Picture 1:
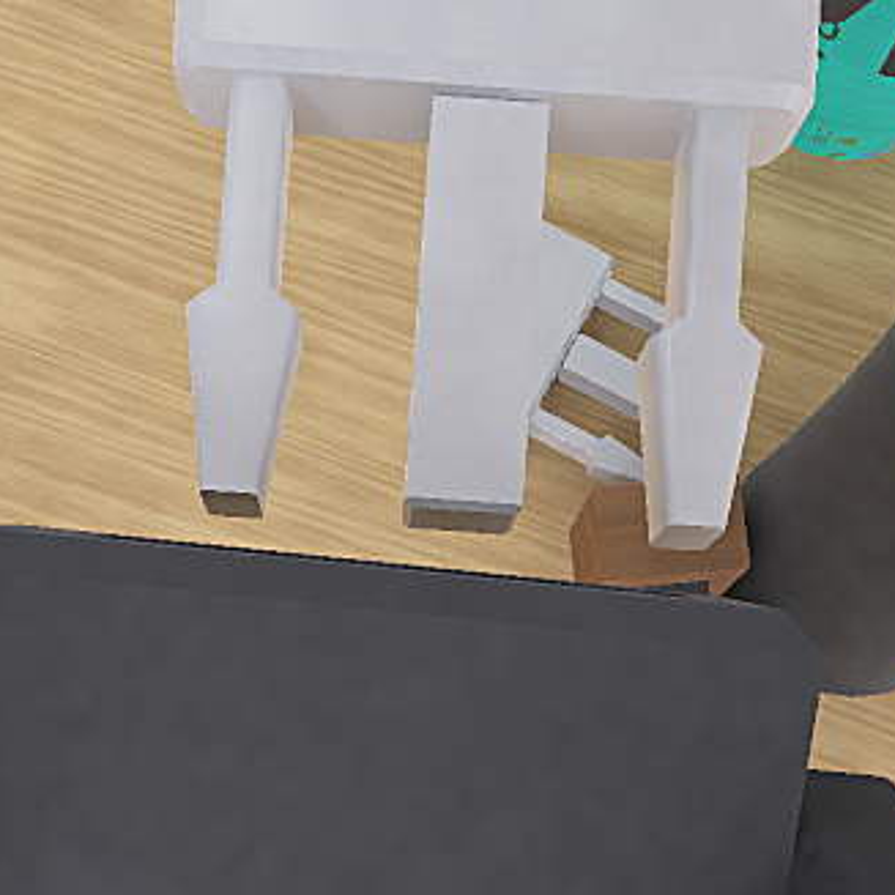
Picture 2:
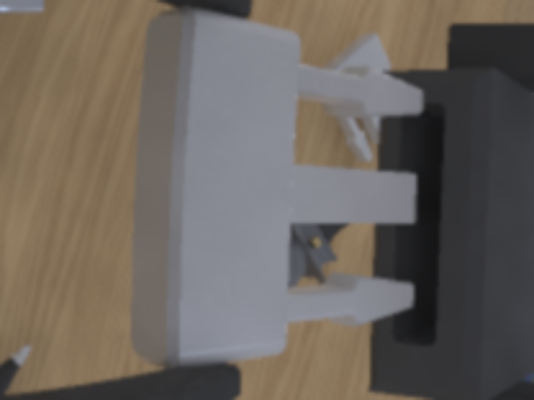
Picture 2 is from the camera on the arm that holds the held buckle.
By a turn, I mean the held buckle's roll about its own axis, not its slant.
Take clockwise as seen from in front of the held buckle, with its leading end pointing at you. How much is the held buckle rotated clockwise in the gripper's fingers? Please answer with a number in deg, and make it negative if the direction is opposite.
-3

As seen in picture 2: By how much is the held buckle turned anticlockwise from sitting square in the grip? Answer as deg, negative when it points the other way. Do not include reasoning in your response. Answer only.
-3
